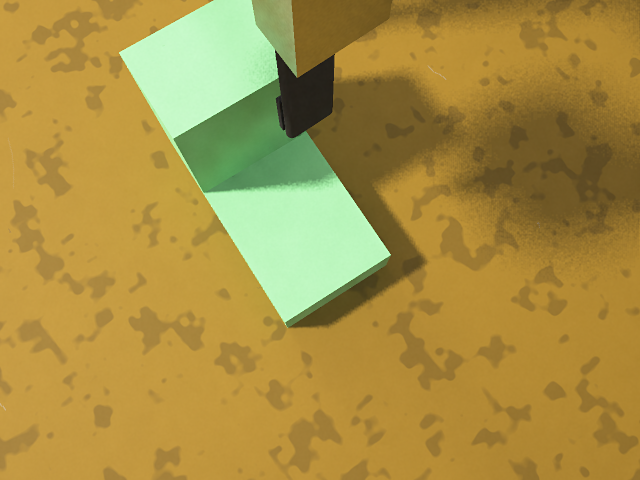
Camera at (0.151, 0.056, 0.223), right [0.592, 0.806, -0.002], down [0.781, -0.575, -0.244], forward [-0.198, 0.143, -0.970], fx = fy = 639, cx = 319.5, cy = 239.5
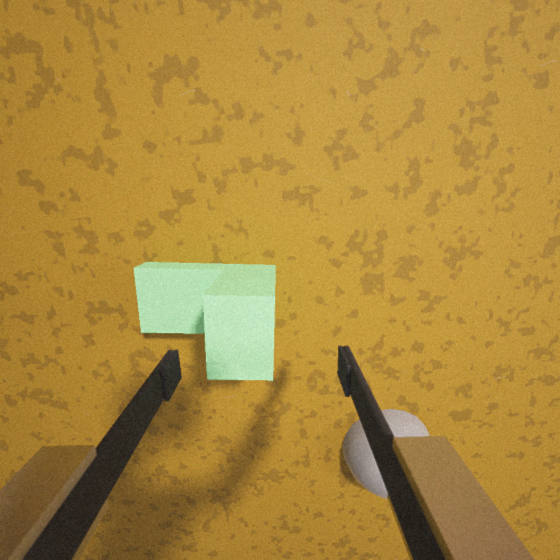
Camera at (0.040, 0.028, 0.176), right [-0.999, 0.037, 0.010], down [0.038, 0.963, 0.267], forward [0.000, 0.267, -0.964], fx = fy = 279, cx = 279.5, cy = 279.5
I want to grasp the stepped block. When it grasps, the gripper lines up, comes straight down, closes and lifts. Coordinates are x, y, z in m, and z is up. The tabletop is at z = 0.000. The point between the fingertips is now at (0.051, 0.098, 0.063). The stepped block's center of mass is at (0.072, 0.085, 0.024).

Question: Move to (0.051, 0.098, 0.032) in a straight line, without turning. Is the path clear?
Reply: Yes.
